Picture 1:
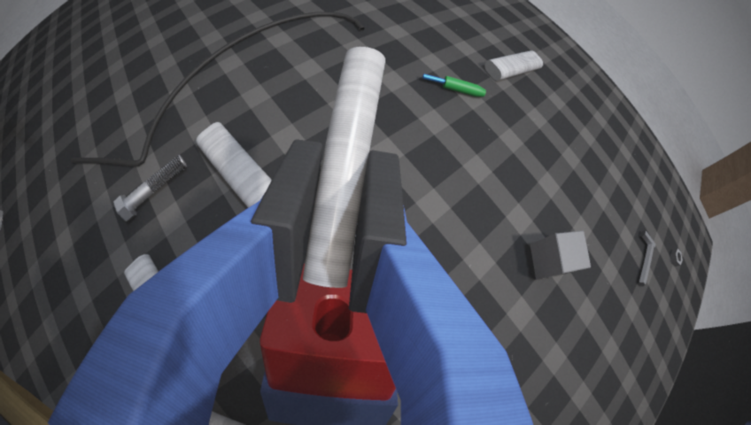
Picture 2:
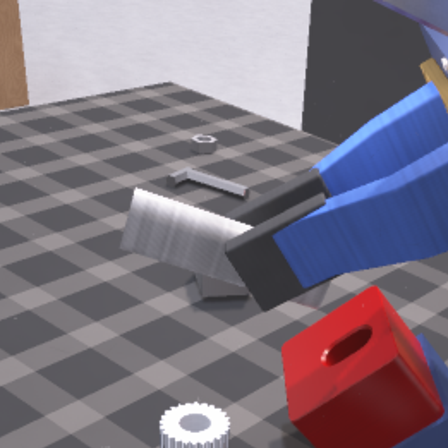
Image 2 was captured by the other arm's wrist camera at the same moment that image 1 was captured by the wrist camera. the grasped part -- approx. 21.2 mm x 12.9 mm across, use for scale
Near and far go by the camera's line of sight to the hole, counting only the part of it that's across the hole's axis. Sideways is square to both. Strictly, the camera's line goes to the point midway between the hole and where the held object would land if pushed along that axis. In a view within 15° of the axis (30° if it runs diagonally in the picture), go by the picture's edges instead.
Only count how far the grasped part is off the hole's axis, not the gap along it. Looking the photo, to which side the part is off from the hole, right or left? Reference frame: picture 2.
Right
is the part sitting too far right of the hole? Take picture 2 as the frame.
yes
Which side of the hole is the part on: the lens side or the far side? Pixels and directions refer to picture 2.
the lens side
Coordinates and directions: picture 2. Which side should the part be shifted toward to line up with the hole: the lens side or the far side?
the far side
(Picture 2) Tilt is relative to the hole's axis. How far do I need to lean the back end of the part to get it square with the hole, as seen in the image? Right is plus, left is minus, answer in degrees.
32.3°
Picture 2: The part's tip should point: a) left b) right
a
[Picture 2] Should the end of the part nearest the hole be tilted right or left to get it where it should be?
left
